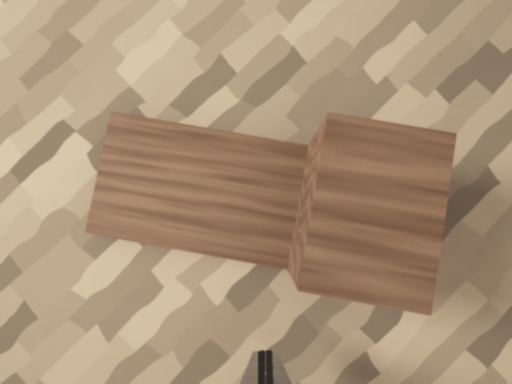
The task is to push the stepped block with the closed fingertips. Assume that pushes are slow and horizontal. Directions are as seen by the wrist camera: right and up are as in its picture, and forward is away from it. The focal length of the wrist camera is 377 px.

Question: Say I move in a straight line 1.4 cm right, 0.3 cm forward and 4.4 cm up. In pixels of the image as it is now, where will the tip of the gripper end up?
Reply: (302, 238)

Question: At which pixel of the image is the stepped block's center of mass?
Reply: (308, 206)

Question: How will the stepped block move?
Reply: It slides along with almost no turn.

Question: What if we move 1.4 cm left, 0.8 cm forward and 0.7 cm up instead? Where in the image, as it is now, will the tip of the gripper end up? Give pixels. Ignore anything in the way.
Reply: (230, 331)

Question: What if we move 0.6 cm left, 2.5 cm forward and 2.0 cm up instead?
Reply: (249, 287)

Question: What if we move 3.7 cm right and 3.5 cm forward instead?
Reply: (343, 324)

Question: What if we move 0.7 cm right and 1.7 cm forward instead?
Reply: (279, 339)

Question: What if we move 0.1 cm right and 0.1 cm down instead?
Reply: (267, 359)
